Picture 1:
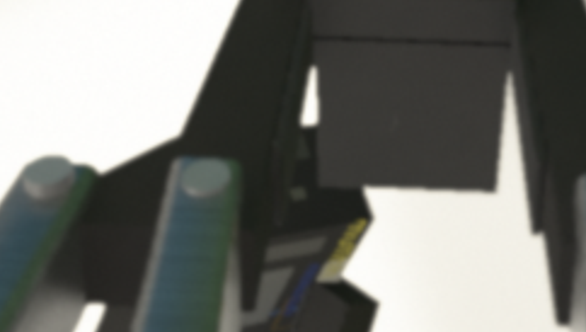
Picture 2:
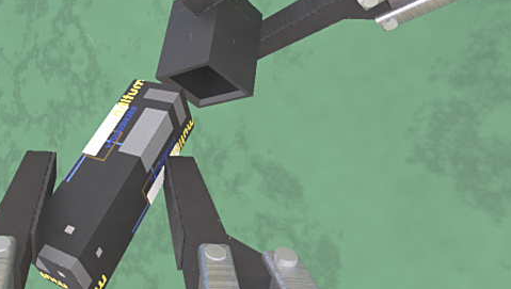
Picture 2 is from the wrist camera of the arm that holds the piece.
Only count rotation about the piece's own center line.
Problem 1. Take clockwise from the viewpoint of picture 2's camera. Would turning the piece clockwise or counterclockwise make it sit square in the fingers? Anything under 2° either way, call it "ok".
clockwise
